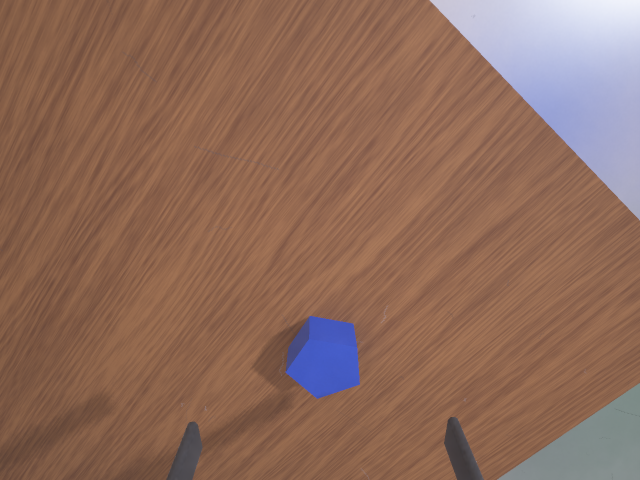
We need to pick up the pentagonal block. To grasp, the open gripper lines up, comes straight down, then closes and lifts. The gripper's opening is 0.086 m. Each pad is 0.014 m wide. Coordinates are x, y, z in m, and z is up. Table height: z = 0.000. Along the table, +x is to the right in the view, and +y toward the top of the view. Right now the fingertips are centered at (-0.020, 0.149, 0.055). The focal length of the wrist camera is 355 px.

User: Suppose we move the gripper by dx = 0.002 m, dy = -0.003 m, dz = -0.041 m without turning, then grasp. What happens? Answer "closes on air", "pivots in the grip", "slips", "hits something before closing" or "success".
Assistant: success
